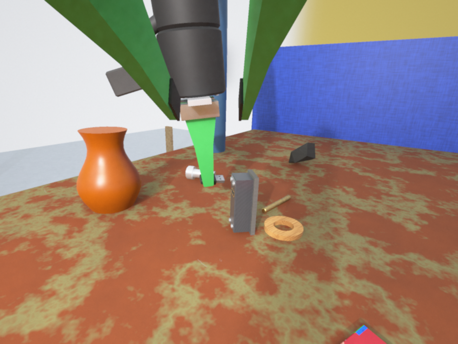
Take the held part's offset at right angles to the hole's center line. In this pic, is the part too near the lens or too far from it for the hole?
Too far
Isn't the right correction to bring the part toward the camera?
Yes
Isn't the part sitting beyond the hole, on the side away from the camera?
Yes
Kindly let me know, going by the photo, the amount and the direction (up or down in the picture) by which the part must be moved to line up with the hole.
Down, 16.8 mm
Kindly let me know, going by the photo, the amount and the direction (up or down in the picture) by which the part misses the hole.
Up, 16.8 mm
